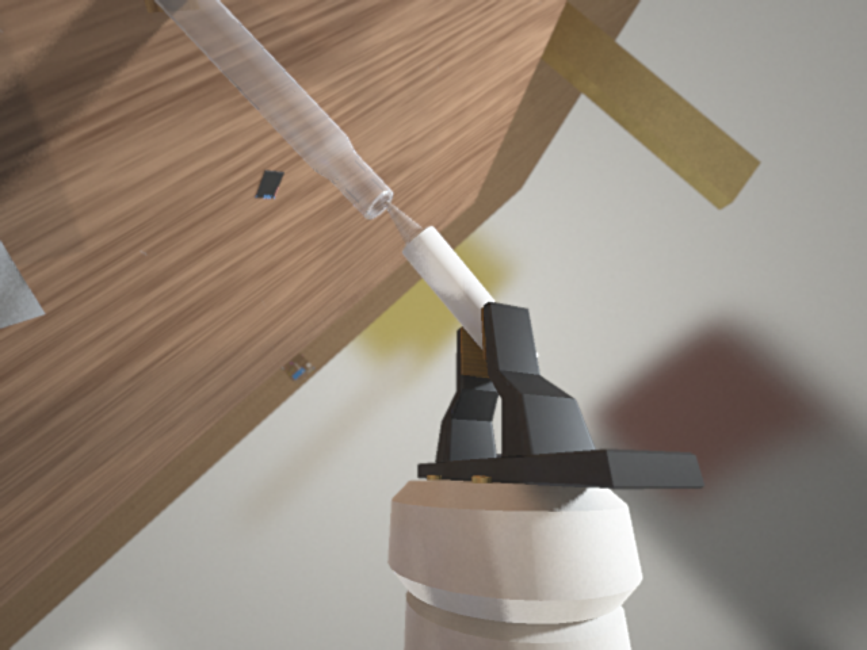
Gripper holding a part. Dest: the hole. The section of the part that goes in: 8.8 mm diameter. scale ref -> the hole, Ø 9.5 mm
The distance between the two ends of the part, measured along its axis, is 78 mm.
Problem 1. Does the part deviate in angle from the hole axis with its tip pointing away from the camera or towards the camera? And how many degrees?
1° towards

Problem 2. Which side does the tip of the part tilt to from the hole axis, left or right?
Right

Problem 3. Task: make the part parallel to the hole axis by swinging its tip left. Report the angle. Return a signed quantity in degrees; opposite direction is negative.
4
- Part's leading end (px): (385, 202)
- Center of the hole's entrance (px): (379, 205)
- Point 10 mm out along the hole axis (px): (398, 226)
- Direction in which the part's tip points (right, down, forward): [-0.64, -0.77, -0.03]
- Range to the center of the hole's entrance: 12.6 cm

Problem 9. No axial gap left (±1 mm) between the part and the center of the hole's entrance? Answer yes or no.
Yes
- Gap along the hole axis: 0.0002 m
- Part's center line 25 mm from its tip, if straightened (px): (433, 252)
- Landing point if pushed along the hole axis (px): (385, 201)
